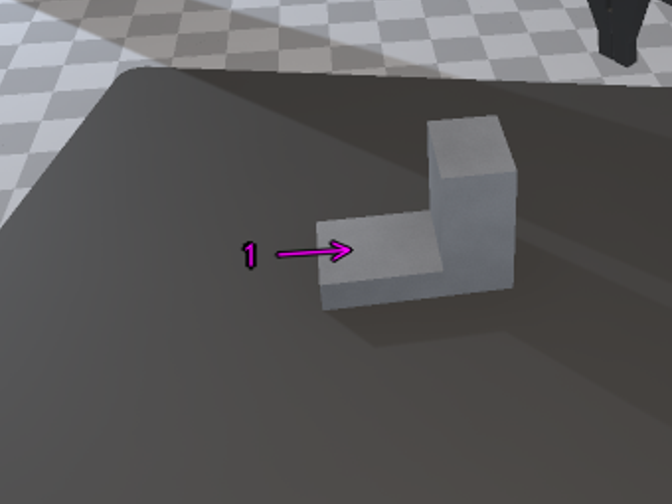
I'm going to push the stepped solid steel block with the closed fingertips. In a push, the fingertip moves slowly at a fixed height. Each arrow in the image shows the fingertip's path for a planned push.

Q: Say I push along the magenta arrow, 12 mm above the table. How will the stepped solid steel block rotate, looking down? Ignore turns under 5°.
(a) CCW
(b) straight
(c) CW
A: b
